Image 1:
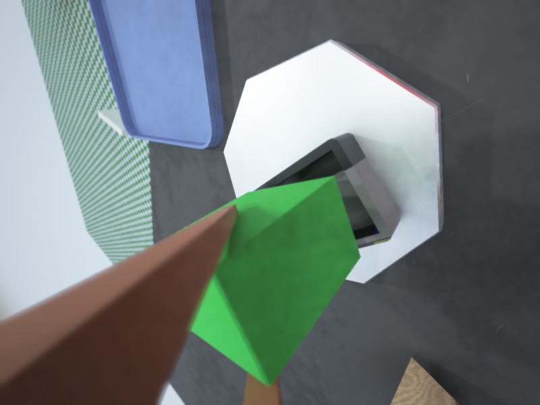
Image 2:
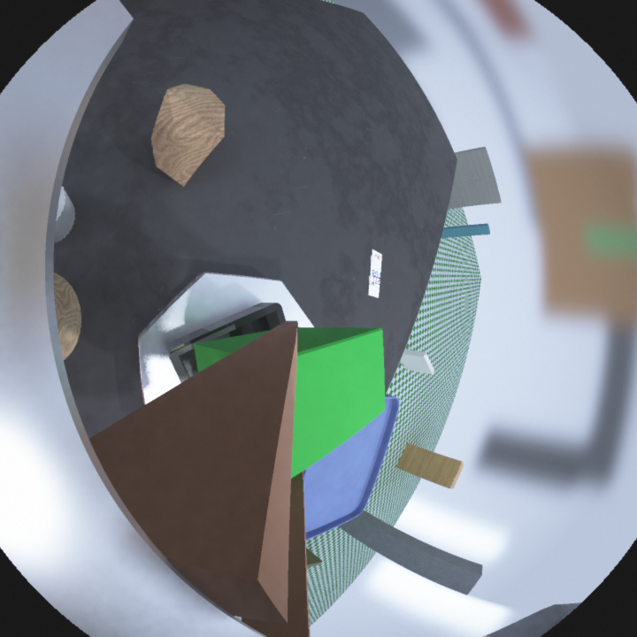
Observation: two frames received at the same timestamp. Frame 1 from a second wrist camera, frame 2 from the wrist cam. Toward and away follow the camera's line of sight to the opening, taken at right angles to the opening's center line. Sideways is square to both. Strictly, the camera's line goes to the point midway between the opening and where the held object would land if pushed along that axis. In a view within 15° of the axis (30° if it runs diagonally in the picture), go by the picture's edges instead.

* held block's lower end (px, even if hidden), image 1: (297, 219)
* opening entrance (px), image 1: (305, 213)
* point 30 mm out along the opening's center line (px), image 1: (272, 239)
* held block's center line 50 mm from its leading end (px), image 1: (223, 280)
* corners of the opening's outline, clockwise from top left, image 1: (252, 200), (331, 149), (379, 233), (286, 259)
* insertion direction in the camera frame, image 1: [0.60, -0.35, 0.71]
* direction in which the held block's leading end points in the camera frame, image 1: [0.64, -0.42, 0.64]
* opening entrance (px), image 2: (243, 366)
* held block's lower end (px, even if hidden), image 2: (249, 369)
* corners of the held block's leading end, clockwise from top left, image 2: (194, 345), (286, 328), (293, 387), (209, 417)
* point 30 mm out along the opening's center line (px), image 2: (270, 380)
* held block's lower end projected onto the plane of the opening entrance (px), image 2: (243, 366)
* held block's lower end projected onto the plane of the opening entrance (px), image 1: (305, 213)
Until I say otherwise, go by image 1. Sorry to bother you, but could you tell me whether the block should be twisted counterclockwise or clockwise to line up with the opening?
Counterclockwise
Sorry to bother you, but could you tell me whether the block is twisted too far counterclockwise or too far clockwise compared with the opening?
Clockwise
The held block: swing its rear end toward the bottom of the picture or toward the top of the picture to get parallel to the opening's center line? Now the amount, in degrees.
up, 1.5 degrees
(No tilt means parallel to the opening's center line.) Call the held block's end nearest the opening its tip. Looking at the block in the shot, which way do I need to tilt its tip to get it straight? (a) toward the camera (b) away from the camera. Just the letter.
b
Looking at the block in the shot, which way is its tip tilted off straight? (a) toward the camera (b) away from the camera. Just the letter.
a
